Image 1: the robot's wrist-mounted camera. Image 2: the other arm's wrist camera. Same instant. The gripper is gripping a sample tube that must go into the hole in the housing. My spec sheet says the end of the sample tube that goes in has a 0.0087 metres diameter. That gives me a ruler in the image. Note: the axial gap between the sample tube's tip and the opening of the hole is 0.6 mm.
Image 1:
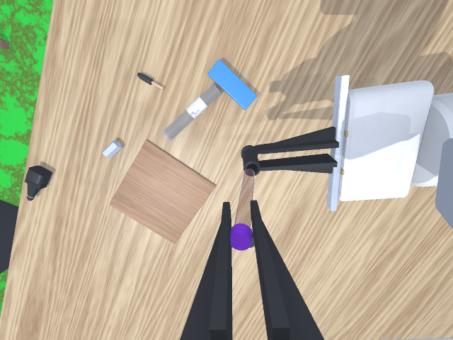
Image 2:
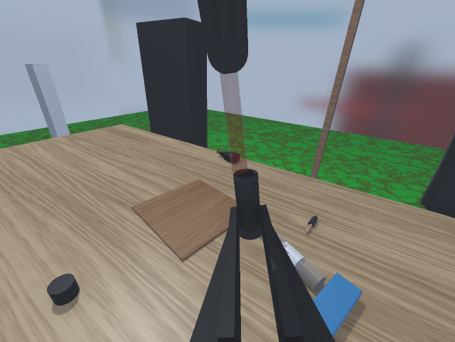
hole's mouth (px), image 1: [252, 169]
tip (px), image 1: [249, 172]
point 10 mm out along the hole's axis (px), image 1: [252, 174]
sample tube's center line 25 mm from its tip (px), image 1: [247, 188]
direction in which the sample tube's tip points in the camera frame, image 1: [0.16, -0.43, 0.89]
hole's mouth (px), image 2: [245, 173]
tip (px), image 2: [240, 171]
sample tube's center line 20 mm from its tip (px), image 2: [235, 135]
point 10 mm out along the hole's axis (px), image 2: [244, 156]
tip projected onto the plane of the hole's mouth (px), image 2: [240, 172]
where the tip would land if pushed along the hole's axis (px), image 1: [249, 172]
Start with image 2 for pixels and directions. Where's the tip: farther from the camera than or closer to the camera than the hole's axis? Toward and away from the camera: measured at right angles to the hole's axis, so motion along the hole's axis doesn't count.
farther
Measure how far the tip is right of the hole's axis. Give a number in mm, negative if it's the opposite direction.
-3
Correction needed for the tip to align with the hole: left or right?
right
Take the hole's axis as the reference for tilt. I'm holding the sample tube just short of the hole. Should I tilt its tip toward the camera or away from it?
Away from the camera.
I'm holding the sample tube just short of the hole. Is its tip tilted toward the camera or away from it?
Toward the camera.
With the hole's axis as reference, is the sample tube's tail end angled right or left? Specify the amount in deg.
1° left
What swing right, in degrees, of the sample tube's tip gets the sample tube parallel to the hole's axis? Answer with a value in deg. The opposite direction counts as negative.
-1
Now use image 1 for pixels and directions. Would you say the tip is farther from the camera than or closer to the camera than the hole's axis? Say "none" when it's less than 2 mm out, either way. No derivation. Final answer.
farther
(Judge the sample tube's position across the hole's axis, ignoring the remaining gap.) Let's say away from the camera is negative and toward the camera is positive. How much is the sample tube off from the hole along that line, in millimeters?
-3 mm
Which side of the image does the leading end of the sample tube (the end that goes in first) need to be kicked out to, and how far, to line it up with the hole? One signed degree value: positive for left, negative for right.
7°
